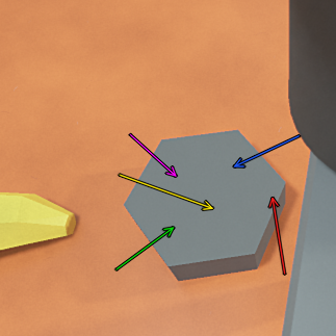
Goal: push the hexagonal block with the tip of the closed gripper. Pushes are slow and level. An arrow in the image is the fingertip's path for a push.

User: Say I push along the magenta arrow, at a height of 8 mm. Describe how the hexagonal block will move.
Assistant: It slides along with almost no turn.
